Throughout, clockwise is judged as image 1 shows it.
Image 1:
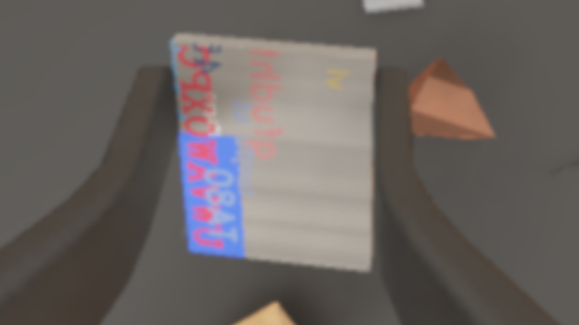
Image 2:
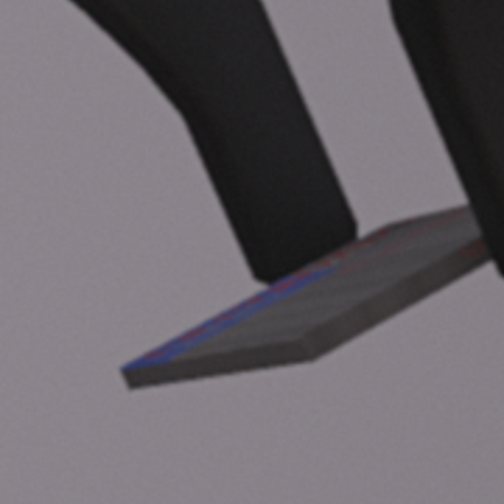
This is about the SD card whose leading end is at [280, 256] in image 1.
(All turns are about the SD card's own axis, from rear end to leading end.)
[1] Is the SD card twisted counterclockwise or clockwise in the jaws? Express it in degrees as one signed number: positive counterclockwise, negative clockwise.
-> -8.0
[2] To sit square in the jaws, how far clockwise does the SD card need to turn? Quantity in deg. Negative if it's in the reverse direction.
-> -8.0
